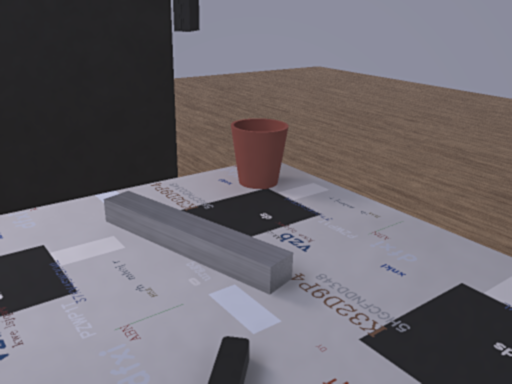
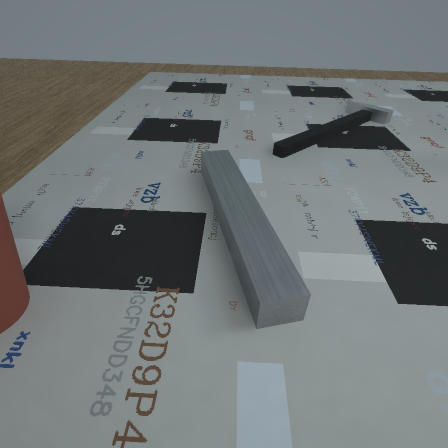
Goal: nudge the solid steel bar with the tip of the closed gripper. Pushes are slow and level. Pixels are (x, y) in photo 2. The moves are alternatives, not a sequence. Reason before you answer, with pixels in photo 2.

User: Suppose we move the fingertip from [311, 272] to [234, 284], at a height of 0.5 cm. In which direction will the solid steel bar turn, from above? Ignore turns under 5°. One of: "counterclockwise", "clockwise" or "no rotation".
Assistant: Center of mass: [238, 213]
Looking along the push, its line passes 7.6 cm left of the center of mass.
Pushing on the left turns it clockwise.
Answer: clockwise

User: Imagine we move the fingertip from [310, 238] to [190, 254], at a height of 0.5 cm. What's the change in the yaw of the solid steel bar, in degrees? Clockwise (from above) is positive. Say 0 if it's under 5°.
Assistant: Center of mass: [238, 213]
Looking along the push, its line passes 3.8 cm left of the center of mass.
Pushing on the left turns it clockwise.
Answer: 36

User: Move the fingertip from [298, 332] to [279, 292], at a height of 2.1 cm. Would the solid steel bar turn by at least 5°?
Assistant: Center of mass: [238, 213]
The line of the push goes through the center of mass.
That leaves almost no lever to turn it.
Answer: No.
